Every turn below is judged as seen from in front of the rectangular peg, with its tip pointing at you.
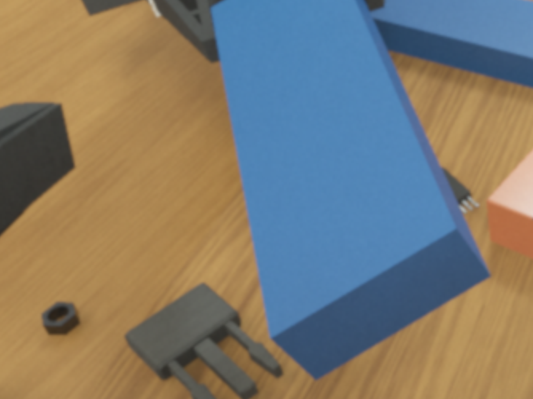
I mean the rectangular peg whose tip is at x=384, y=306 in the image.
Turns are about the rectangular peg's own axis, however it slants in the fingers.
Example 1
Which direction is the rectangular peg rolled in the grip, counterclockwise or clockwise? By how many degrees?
counterclockwise, 14 degrees
